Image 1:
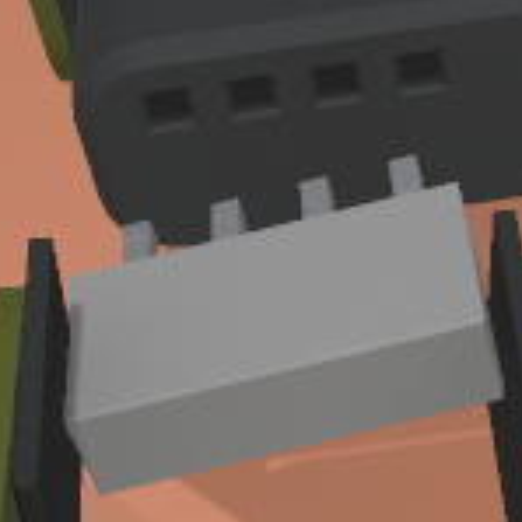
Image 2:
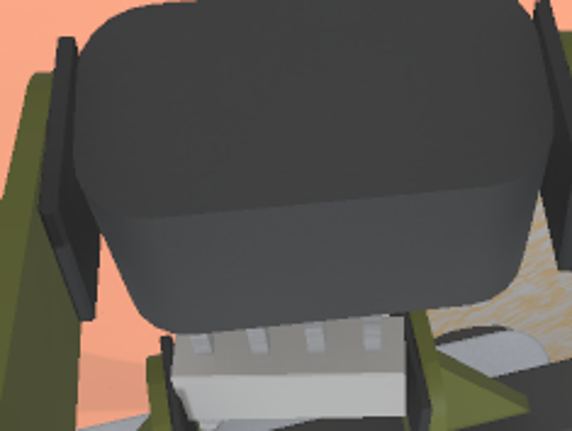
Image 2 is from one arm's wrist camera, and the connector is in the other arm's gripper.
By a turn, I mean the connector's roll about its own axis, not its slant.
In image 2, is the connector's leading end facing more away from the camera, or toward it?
toward
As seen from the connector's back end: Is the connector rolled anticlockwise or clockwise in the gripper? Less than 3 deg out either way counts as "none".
anticlockwise
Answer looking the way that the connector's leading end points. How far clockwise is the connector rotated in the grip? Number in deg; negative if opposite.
-13.0
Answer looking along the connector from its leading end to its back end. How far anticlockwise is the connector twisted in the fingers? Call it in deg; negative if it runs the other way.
-13.0
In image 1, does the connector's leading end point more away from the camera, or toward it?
away
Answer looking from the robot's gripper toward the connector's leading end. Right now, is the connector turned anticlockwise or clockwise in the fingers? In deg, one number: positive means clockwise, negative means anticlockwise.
-13.0
